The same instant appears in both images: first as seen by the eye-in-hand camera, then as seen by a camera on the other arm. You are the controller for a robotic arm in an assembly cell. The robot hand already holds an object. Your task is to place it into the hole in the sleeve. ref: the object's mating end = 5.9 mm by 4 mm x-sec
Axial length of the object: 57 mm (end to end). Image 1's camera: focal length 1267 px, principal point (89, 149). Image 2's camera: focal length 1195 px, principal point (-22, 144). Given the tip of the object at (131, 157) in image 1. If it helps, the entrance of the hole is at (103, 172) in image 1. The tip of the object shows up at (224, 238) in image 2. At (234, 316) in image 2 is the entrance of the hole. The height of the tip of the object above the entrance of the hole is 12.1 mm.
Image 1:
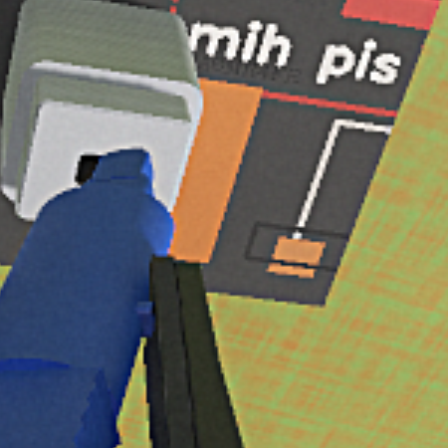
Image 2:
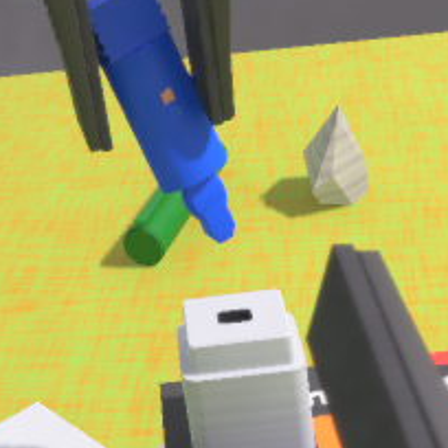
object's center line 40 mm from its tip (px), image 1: (48, 367)
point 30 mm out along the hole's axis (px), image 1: (118, 325)
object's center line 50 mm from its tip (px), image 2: (123, 24)
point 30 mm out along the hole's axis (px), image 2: (215, 181)
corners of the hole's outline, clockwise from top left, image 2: (217, 312), (249, 308), (252, 320), (219, 324)
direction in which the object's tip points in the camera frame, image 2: [0.45, 0.85, 0.29]
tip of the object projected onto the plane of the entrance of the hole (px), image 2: (231, 290)
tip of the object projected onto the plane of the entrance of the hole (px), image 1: (124, 103)
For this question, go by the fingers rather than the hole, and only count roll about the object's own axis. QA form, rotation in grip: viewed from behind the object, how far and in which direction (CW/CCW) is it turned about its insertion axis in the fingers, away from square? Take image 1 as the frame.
13.6° CCW
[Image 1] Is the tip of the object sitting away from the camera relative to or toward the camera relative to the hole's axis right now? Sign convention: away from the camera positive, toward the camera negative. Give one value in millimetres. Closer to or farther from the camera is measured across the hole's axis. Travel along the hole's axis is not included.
-9.8
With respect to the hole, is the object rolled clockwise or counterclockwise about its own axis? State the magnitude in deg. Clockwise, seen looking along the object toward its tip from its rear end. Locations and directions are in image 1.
counterclockwise, 24.3 deg
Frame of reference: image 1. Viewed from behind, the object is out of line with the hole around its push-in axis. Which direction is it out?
Counterclockwise
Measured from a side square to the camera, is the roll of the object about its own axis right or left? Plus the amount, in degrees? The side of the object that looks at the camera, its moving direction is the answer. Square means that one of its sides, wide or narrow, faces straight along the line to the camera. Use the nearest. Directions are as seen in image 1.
left, 30.5 deg
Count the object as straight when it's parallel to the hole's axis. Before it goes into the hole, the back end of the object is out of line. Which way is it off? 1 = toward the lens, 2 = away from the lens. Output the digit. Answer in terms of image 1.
1
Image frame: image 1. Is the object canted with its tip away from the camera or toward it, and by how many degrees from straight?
Tip away from the camera, 6.1°
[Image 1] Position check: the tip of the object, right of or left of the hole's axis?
right
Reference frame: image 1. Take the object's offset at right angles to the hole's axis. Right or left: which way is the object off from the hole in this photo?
It's off to the right.
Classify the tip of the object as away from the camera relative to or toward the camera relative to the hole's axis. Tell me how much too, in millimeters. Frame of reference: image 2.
away, 10.5 mm
